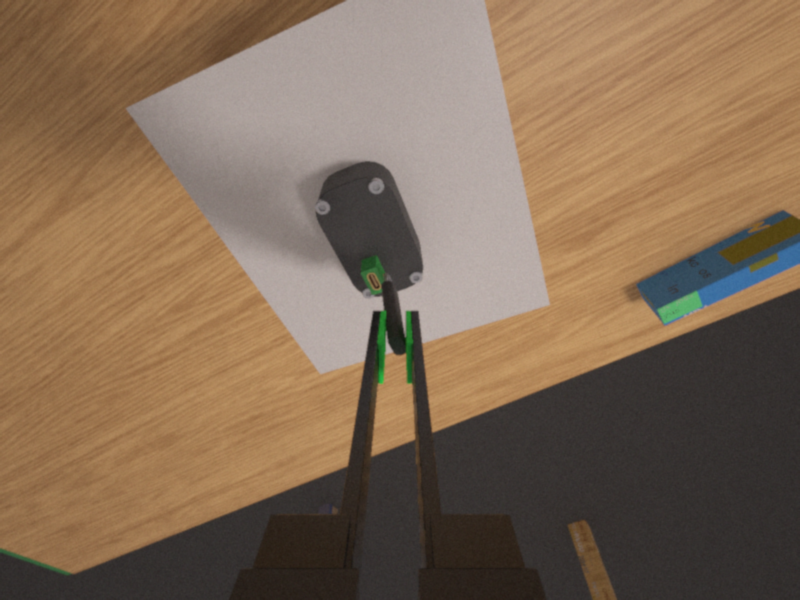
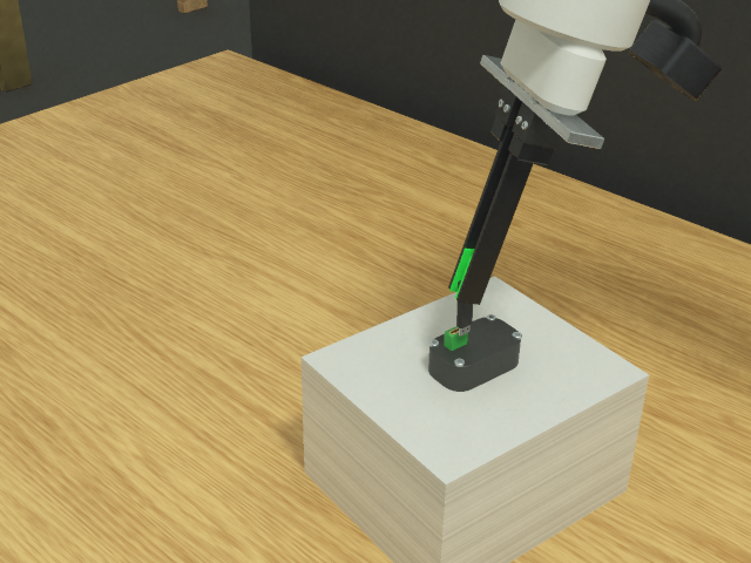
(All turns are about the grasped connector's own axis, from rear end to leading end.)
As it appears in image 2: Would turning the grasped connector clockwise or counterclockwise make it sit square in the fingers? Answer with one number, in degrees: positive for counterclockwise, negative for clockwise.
-20

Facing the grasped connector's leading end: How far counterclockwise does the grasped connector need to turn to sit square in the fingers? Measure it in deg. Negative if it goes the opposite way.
20

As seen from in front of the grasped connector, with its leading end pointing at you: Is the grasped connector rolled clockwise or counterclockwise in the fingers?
clockwise

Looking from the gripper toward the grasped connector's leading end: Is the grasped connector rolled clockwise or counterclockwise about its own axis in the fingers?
counterclockwise
